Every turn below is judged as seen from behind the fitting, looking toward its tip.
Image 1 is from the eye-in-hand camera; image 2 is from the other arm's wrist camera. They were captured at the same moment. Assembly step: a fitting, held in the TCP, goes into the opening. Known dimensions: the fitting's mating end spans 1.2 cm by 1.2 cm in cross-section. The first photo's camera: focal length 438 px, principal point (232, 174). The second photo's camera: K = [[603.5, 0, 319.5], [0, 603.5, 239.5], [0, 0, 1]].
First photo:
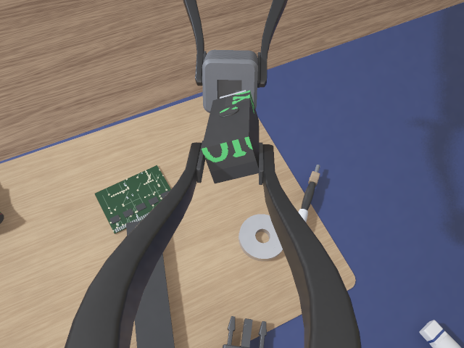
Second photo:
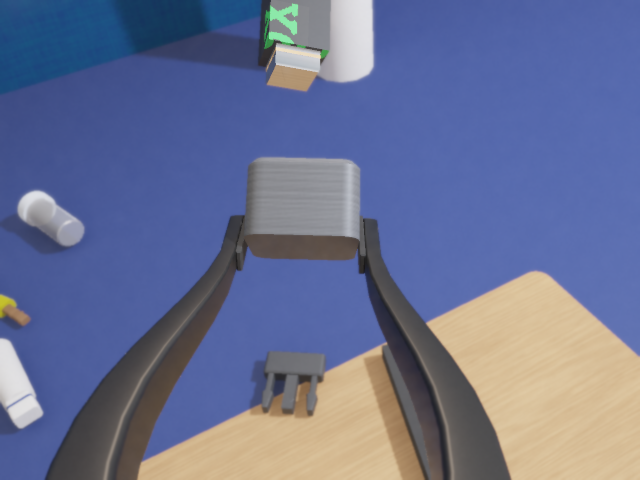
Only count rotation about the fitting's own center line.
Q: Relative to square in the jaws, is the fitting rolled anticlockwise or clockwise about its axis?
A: anticlockwise
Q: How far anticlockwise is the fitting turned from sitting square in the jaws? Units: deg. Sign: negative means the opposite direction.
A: 17
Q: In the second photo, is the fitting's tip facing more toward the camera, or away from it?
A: toward
